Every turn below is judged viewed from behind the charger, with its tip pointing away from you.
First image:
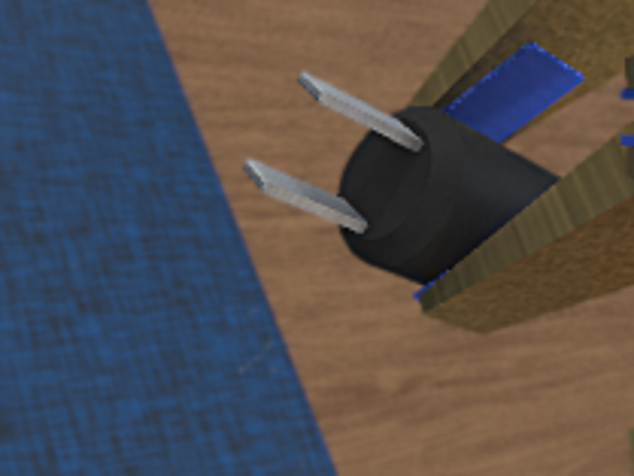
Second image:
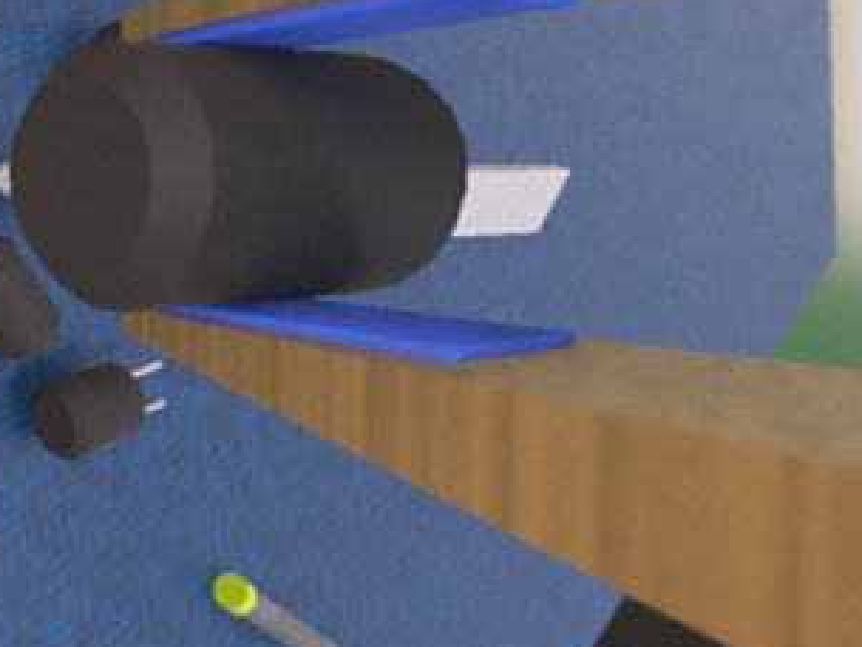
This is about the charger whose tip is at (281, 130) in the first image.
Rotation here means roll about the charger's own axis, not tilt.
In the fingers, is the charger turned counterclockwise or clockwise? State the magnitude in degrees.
Clockwise, 24°
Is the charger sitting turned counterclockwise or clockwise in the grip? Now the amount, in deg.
Clockwise, 24°
